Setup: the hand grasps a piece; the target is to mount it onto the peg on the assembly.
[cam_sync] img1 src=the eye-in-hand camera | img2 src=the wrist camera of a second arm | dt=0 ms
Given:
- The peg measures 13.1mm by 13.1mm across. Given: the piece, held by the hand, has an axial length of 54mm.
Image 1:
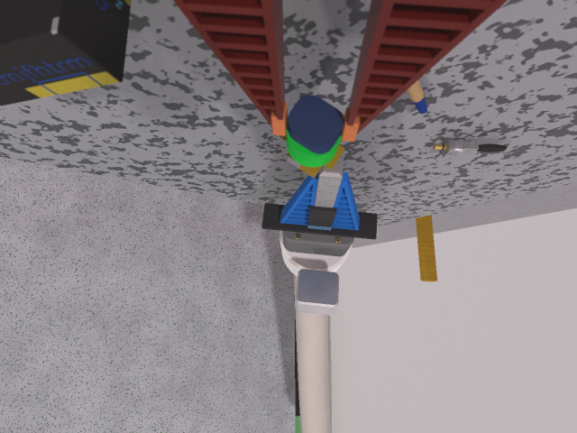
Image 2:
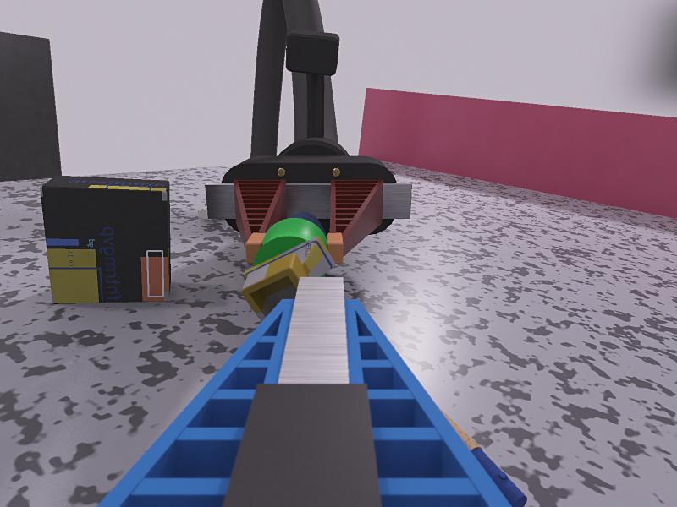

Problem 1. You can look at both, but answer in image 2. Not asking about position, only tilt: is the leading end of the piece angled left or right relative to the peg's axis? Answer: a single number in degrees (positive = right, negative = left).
-1
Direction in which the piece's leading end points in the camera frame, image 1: [0.00, 0.14, 0.99]

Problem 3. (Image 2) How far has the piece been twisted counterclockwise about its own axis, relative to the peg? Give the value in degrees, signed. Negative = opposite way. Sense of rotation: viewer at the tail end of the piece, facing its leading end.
-28
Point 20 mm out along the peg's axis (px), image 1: [335, 149]
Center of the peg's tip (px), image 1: [331, 164]
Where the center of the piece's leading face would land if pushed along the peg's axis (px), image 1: [309, 157]
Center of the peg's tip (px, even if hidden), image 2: [321, 294]
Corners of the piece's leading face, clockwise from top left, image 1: [304, 134], [332, 151], [314, 178], [286, 160]
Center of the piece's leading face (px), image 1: [309, 156]
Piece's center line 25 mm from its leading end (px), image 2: [289, 267]

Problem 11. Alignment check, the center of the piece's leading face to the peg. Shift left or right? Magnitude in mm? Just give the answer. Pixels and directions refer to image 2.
12.4 mm right

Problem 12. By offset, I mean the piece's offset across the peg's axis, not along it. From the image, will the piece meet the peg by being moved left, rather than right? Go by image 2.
No
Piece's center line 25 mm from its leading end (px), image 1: [312, 141]

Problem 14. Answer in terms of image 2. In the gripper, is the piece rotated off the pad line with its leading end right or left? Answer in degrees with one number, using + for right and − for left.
-2
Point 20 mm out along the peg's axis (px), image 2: [323, 273]
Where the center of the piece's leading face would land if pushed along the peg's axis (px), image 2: [279, 304]

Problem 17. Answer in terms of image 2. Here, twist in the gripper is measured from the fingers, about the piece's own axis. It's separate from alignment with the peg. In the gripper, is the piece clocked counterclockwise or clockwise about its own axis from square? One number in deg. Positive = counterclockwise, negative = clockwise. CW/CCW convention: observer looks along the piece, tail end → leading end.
-28

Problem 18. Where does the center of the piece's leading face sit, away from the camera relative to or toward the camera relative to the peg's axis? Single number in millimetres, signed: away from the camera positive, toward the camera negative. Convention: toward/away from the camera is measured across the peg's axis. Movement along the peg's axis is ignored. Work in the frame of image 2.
5.6

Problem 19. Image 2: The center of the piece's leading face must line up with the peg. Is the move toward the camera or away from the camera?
Toward
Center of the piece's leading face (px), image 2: [280, 302]

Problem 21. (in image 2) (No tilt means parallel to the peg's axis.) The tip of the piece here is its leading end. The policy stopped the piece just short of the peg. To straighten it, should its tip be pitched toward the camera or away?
Its tip should be pitched toward the camera.

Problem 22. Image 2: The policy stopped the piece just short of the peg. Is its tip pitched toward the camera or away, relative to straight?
Its tip is pitched away from the camera.
